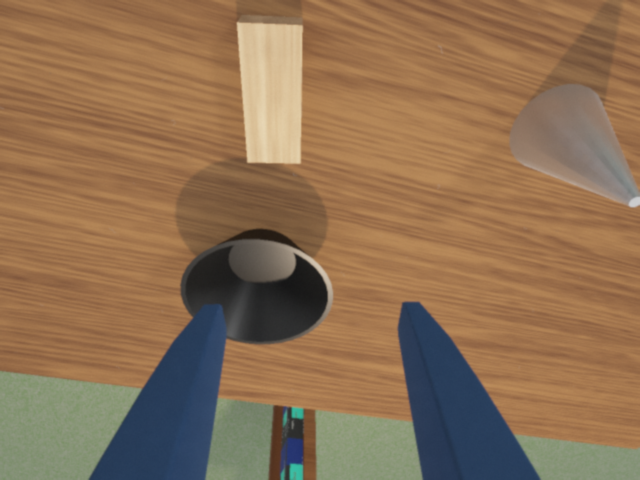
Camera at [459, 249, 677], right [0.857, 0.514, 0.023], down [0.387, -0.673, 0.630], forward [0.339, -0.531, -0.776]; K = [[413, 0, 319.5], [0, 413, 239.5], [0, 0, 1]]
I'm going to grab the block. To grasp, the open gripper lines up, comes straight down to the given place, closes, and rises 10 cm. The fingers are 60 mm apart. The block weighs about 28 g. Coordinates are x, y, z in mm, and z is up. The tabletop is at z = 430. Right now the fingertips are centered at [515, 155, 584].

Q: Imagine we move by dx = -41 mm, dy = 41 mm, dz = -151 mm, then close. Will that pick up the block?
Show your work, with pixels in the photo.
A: Open fingertips: [227, 31] and [338, 31]
Their height above the table: 3 mm
Way in: clear.
The fingers overlap it by 15 mm from their tips.
Width at the pads: 33 mm
Once gripped, the pads press on it head-on.
Weight: about 28 g
Center of mass: [273, 94], 34 mm horizontally from the middle of where it's gripped
The pads can hold that.
Answer: Yes.
